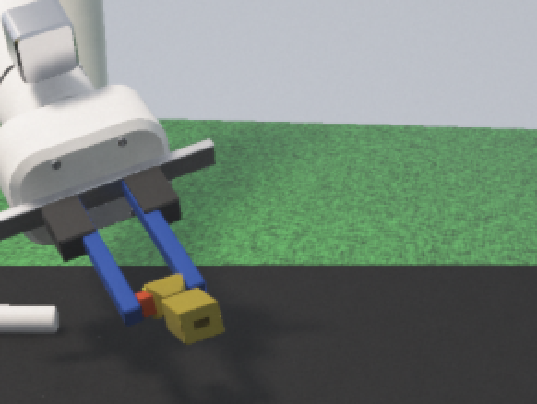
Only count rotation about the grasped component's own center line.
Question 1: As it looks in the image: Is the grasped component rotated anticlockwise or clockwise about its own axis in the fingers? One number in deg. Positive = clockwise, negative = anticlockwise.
3
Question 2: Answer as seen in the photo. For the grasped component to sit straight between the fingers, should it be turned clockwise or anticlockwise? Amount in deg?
anticlockwise, 3 degrees
